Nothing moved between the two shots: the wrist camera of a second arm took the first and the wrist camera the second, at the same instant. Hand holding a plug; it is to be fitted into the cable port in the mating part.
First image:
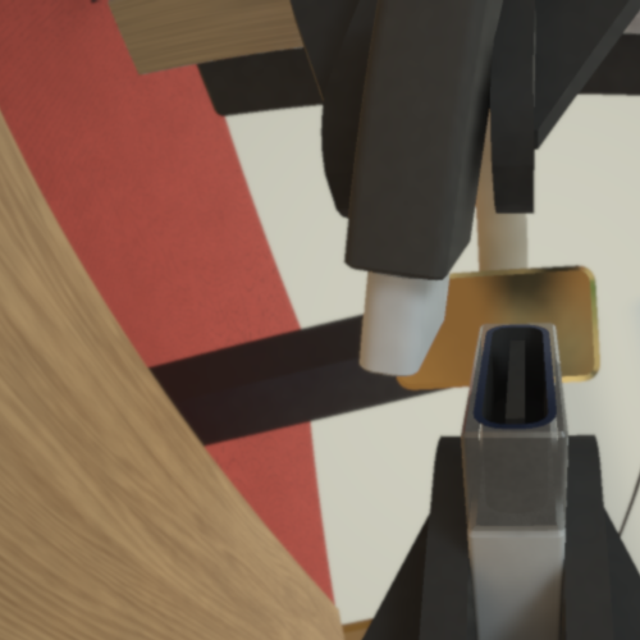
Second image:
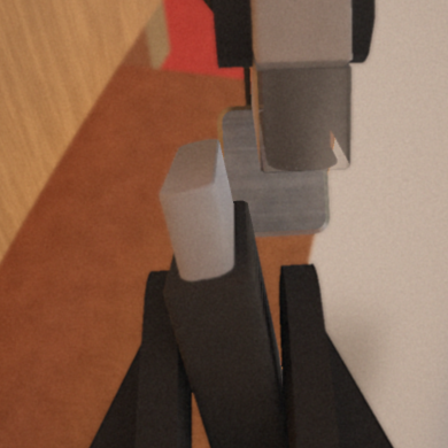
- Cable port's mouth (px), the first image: [516, 367]
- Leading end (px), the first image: [407, 339]
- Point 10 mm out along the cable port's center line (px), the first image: [515, 284]
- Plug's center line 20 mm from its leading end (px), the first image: [426, 175]
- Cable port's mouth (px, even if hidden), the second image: [293, 133]
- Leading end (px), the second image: [192, 162]
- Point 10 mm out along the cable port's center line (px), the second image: [293, 201]
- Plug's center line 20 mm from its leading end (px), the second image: [225, 298]
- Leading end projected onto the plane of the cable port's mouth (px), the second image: [191, 149]
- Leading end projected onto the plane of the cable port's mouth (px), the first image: [408, 352]
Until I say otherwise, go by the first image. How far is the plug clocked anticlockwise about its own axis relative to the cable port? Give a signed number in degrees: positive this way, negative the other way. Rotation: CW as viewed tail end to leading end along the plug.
-1
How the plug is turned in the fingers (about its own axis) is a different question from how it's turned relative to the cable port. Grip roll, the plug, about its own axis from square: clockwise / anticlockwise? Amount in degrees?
0 deg
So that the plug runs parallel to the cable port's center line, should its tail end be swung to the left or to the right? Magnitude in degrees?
10 deg left
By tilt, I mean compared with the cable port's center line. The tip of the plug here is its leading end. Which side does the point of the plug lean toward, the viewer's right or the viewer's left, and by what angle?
The viewer's left, 10°
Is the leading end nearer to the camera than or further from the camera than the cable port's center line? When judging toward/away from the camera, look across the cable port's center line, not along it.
Further
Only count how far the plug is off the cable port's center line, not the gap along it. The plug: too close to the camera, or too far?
Too far
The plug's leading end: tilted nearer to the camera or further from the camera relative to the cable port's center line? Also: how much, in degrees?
4 deg nearer
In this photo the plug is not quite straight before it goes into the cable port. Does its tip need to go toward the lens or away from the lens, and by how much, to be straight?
Away from the lens, 4°
